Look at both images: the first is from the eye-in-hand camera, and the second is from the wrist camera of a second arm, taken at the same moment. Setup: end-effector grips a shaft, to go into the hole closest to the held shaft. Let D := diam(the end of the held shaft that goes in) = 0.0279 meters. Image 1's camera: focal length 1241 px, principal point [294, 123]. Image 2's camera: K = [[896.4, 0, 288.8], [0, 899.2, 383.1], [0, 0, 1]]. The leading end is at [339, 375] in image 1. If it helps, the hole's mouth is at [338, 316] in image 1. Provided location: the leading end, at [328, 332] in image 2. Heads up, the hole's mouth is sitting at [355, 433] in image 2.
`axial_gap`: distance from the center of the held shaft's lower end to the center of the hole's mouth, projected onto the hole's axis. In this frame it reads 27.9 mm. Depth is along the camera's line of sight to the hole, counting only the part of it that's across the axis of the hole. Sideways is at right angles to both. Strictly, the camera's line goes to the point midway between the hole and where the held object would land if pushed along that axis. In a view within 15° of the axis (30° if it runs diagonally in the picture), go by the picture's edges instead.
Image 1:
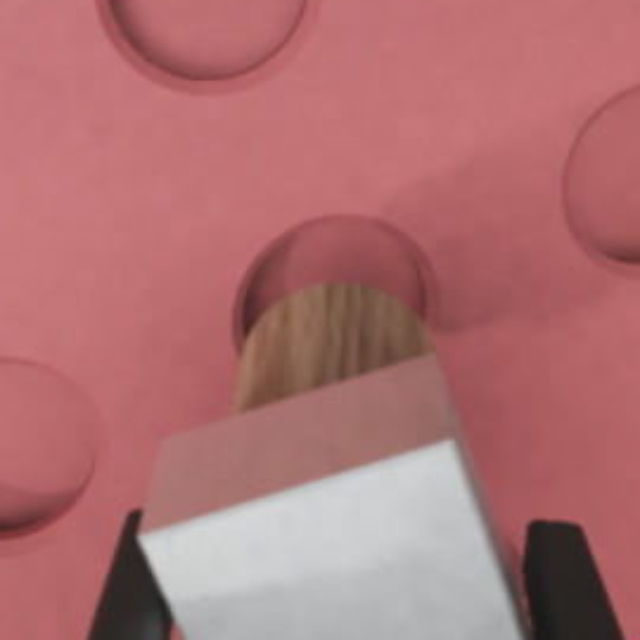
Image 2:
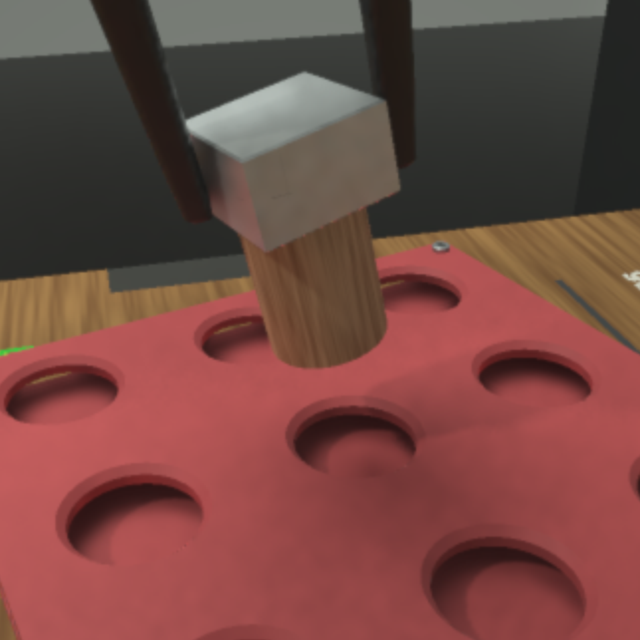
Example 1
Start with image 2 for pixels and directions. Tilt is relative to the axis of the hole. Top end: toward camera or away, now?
toward
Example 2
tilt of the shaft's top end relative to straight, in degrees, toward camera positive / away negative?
+4°
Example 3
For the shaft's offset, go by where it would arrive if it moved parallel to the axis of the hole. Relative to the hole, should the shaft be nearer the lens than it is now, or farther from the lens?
Nearer
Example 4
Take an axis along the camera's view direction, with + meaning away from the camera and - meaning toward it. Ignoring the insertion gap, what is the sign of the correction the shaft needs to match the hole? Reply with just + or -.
-
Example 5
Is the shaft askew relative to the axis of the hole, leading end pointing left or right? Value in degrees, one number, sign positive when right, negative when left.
11
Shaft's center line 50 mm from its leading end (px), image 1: [347, 602]
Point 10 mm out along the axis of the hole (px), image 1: [352, 340]
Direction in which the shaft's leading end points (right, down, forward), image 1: [0.02, -0.26, 0.97]
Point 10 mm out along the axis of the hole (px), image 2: [355, 400]
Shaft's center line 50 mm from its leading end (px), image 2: [280, 130]
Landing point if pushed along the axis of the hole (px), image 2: [328, 429]
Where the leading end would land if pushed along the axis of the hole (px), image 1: [300, 302]
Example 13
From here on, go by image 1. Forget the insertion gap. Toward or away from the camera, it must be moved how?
Away from the camera
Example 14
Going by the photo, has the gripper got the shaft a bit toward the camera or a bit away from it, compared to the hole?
A bit toward the camera, 5.5 mm.
